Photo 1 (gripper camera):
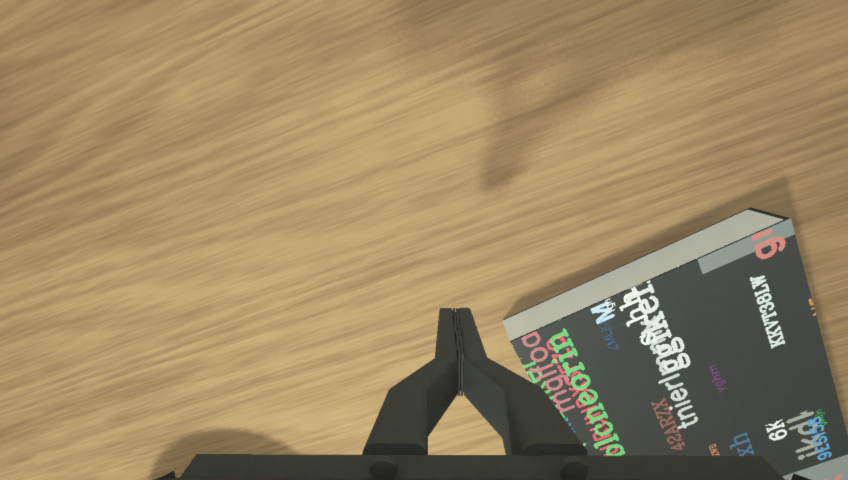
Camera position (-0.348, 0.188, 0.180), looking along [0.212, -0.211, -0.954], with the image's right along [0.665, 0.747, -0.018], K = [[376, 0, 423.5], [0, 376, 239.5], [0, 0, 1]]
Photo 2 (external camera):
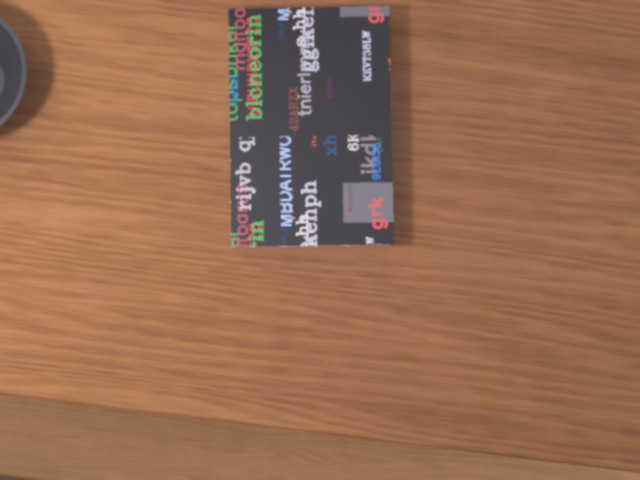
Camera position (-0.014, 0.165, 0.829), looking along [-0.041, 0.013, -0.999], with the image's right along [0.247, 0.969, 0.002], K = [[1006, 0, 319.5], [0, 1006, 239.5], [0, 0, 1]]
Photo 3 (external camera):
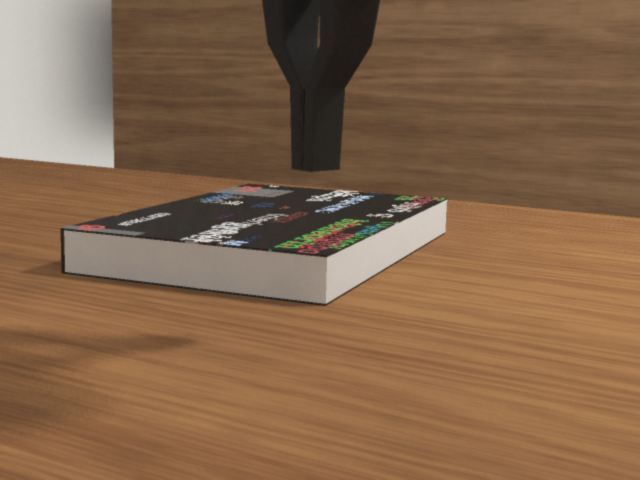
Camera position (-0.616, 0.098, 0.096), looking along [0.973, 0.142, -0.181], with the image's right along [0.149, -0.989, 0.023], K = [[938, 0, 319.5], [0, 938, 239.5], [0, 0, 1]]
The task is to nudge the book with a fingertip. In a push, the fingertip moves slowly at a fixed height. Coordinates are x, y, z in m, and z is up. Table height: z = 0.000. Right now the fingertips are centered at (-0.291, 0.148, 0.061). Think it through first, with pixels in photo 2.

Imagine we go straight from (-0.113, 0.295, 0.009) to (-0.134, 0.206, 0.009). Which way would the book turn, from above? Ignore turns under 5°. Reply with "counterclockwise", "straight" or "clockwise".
Center of mass: (310, 128)
Path: (440, 125) to (330, 127)
The line of the push goes through the center of mass.
That leaves almost no lever to turn it.
Answer: straight
